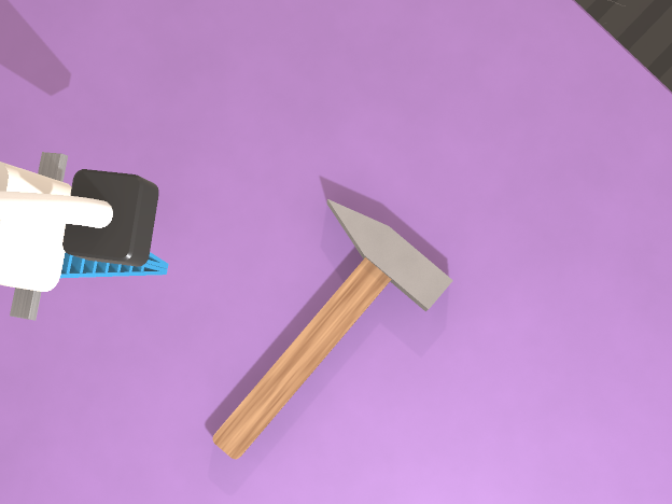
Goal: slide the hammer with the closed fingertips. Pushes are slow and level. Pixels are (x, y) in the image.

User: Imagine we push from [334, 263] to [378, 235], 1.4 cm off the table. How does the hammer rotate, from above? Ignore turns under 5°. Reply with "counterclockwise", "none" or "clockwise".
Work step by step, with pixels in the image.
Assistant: In the image, it goes mostly right.
The center of mass is at [385, 267].
The push's line passes above the center of mass.
Pushing right, above the center of mass, turns it clockwise.
Answer: clockwise
